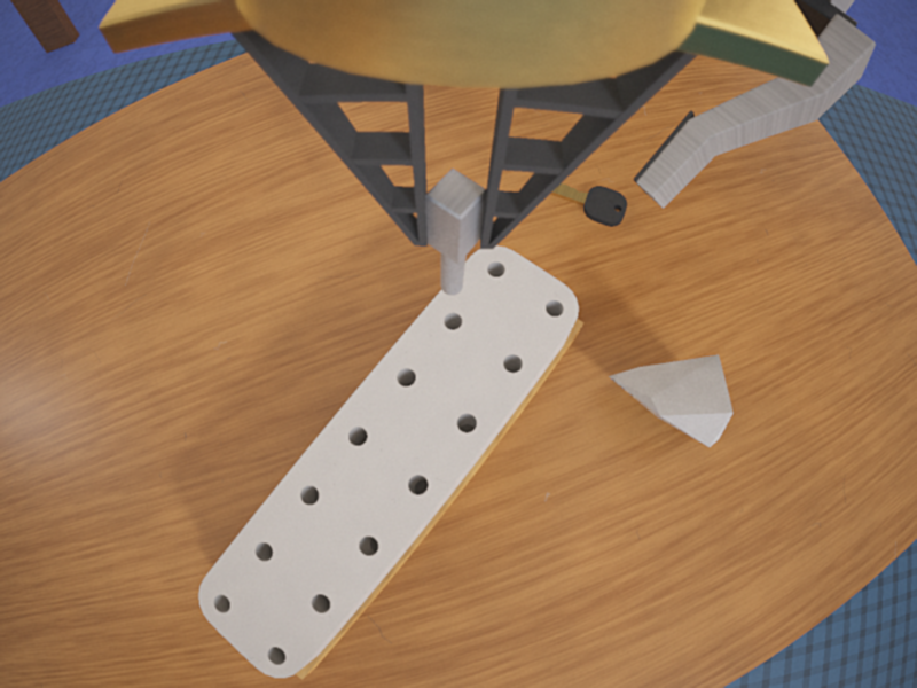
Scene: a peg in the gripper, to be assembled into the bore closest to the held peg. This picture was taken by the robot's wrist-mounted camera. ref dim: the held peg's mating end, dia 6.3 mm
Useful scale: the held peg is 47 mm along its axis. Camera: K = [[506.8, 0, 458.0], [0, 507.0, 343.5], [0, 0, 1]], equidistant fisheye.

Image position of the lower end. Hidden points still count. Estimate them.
[452, 285]
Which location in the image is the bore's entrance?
[453, 321]
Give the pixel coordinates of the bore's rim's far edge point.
[452, 312]
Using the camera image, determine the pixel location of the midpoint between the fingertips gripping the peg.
[454, 238]
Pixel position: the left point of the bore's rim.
[443, 322]
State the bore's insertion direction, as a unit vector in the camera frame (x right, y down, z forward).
[0.02, 0.34, 0.94]
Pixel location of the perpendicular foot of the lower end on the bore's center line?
[449, 279]
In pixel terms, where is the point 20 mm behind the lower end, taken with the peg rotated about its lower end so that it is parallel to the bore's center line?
[449, 249]
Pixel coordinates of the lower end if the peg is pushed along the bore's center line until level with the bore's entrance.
[455, 326]
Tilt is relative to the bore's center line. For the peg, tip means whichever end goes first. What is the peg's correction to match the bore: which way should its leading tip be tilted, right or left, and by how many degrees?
Right, 2.8 degrees
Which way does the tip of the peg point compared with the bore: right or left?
Left
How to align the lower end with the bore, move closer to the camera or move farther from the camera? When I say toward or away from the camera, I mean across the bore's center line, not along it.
farther
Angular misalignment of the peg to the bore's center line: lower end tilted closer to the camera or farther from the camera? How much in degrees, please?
3.0° farther
